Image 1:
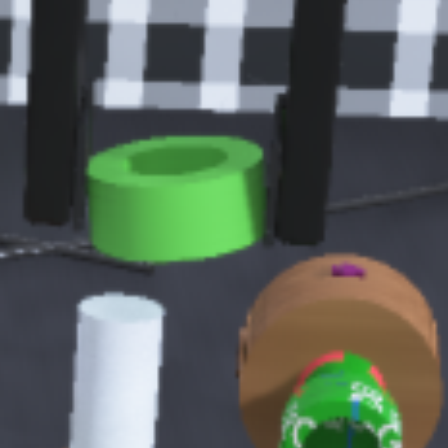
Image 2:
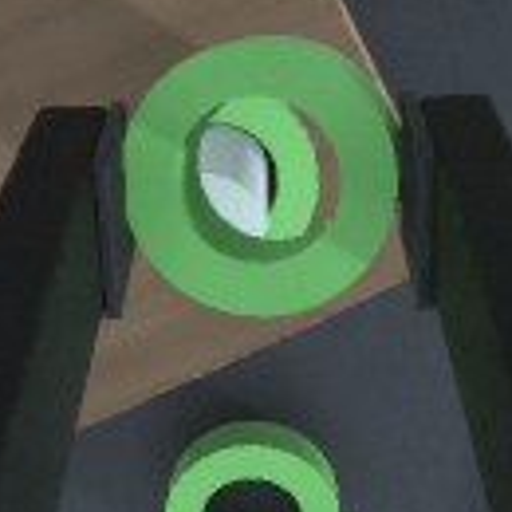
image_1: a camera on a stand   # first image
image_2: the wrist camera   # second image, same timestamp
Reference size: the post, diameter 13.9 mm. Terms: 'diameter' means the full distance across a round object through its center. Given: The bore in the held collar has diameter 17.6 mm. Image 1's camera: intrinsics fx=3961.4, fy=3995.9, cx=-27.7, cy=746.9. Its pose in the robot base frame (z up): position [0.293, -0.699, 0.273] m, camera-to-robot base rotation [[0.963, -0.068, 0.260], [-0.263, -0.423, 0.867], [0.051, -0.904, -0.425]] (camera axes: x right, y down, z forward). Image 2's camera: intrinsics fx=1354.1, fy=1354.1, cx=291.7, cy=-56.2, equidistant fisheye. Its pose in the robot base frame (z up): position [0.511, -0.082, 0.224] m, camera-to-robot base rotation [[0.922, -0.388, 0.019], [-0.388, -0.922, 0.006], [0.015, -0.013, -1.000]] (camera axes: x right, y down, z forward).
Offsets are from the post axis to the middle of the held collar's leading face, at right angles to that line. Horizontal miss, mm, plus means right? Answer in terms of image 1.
8.8 mm

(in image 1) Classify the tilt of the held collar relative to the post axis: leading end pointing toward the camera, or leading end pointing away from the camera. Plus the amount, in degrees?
toward, 1 degree

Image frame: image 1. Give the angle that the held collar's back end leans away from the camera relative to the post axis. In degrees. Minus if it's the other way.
1

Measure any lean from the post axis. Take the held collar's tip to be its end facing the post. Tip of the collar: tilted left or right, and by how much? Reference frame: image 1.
Right by 8°

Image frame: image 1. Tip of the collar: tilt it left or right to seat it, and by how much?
Left by 8°

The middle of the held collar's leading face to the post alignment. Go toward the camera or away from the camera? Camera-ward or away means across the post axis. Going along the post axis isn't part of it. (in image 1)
toward

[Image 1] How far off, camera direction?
9.2 mm too far from the camera.

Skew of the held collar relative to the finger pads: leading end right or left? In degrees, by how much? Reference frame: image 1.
right, 9 degrees
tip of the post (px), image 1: (121, 308)
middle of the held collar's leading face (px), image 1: (179, 235)
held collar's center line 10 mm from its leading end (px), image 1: (175, 176)
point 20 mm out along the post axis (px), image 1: (129, 190)
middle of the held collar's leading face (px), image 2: (274, 163)
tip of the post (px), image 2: (207, 229)
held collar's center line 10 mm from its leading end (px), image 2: (260, 176)
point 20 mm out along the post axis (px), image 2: (199, 266)
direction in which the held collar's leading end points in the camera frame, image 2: [0.13, 0.02, 0.99]
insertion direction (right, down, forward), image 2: [-0.01, 0.01, 1.00]
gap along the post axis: 10.1 mm
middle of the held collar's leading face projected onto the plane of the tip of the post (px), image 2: (274, 151)
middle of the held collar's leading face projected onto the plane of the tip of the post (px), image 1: (175, 294)
